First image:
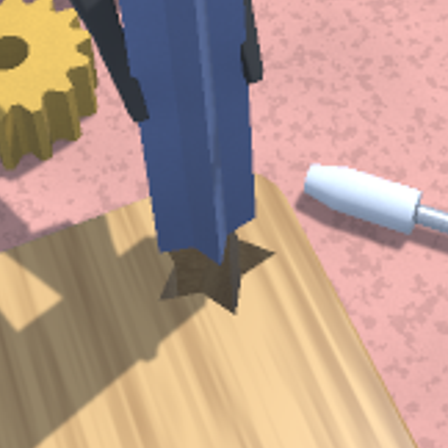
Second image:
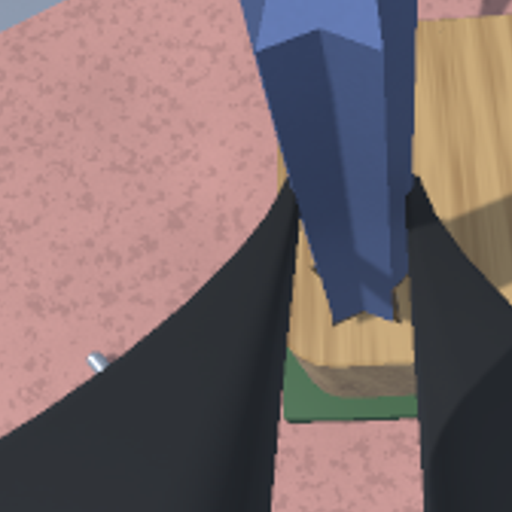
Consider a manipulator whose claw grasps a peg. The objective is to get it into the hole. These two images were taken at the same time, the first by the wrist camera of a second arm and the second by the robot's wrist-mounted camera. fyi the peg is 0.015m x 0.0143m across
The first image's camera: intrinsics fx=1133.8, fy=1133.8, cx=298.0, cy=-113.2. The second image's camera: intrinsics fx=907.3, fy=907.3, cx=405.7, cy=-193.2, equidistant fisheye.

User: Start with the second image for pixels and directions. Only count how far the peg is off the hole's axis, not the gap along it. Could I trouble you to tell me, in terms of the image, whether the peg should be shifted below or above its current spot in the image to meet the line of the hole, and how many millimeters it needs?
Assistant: Above, 2.5 mm
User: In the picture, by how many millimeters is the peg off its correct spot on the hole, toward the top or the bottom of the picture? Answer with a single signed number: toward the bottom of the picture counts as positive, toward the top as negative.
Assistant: +2.5 mm
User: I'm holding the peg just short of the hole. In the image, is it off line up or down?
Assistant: down
